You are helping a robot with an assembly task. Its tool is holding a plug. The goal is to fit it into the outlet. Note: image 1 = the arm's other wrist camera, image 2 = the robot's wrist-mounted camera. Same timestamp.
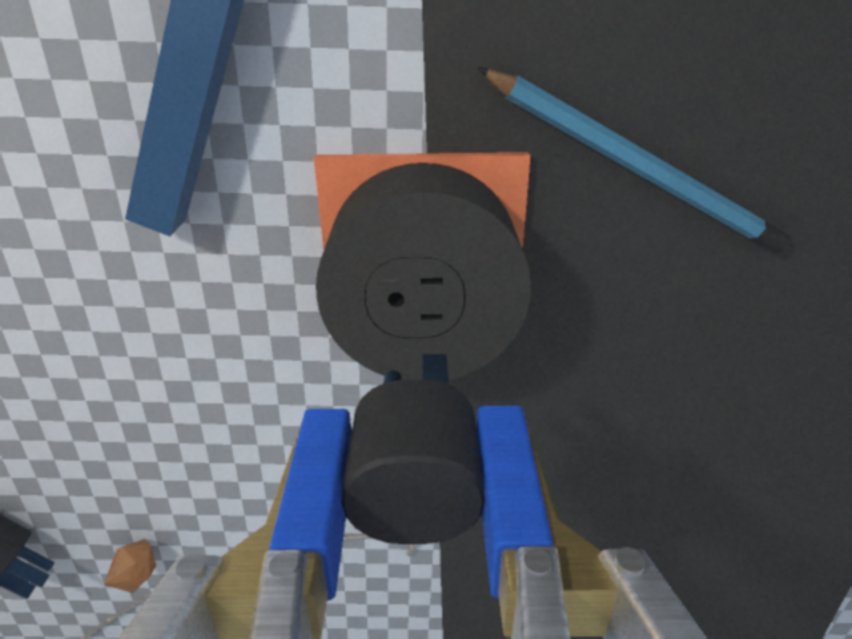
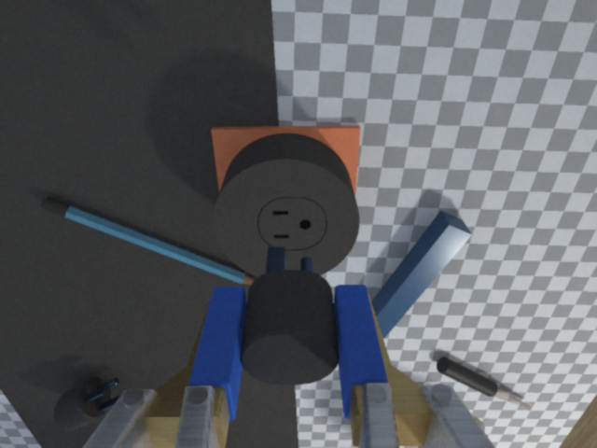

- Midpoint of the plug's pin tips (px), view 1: (415, 376)
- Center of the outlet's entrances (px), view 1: (415, 299)
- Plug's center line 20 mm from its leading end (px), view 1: (414, 425)
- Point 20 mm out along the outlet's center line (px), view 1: (414, 333)
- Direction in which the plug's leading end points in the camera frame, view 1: [-0.01, -0.49, 0.87]
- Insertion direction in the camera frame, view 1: [-0.01, -0.51, 0.86]
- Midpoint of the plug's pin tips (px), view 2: (290, 261)
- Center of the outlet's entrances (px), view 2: (292, 224)
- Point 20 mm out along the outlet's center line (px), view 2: (291, 251)
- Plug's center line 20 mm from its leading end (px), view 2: (290, 299)
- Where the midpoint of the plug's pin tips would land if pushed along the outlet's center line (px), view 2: (291, 215)
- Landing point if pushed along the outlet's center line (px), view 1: (416, 313)
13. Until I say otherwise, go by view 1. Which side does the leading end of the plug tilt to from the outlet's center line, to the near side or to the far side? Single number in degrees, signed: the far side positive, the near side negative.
1.6
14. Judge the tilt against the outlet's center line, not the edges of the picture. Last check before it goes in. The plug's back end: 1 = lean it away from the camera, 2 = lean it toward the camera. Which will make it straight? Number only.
1
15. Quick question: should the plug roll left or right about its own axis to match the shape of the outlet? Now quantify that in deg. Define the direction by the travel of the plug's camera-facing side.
Right, 0.2°
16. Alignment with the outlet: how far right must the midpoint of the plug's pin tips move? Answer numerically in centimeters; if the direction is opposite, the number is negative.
0.0
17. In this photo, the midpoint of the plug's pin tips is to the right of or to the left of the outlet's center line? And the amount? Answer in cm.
0.0 cm
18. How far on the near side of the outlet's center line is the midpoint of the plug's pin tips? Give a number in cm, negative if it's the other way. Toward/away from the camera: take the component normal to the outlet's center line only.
-0.5
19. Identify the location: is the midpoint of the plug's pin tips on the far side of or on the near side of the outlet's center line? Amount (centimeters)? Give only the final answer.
Far side, 0.5 cm
